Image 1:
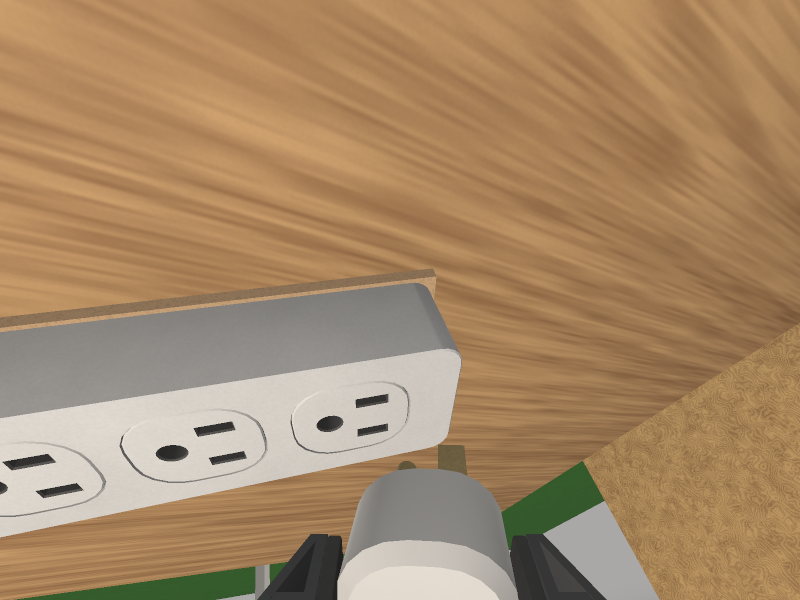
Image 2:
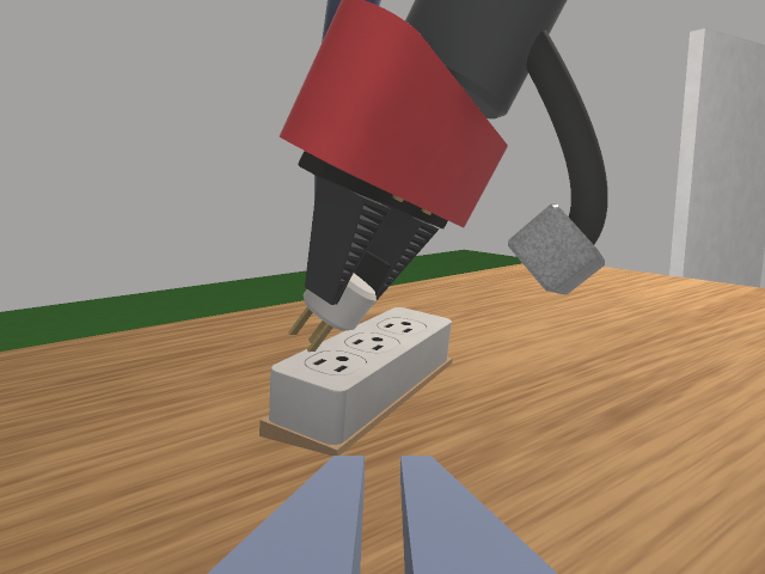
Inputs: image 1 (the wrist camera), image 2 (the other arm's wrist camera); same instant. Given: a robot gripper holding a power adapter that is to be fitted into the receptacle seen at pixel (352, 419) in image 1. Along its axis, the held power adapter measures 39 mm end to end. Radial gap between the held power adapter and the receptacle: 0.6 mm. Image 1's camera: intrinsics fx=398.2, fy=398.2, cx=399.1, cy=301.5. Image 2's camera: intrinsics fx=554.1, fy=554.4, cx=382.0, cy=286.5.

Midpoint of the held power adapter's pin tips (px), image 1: (430, 468)
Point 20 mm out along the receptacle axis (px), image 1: (366, 496)
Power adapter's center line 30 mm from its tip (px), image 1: (427, 576)
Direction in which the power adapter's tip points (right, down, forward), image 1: [0.10, -0.24, 0.97]
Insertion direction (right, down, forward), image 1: [-0.24, -0.62, 0.75]
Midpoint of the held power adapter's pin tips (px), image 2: (306, 342)
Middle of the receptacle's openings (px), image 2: (335, 362)
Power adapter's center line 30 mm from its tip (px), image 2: (343, 292)
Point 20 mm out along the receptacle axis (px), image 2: (338, 324)
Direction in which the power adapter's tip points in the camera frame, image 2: [-0.59, 0.79, 0.13]
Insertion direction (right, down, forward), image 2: [-0.08, 0.96, 0.26]
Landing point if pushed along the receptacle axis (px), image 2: (304, 369)
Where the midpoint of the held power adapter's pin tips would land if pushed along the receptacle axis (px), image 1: (415, 422)

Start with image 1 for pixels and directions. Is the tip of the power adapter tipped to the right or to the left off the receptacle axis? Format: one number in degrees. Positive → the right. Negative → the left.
+15

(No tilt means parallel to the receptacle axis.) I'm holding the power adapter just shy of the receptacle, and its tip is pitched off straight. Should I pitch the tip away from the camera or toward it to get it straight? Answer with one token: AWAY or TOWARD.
TOWARD

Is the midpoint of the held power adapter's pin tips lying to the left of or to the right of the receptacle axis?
Right

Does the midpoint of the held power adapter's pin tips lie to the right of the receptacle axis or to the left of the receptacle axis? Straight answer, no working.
Right

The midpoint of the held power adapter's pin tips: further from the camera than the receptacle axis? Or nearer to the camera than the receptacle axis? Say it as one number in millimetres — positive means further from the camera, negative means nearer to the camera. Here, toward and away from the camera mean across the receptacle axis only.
+9.0

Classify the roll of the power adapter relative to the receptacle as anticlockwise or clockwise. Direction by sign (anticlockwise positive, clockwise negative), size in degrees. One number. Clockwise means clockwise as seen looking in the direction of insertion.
+2

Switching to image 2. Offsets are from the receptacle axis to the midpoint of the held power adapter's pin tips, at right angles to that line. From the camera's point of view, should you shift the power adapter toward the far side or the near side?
The far side

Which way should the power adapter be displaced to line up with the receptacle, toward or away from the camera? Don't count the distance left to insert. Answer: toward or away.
away

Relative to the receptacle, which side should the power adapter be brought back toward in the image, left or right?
Right

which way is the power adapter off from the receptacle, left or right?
left
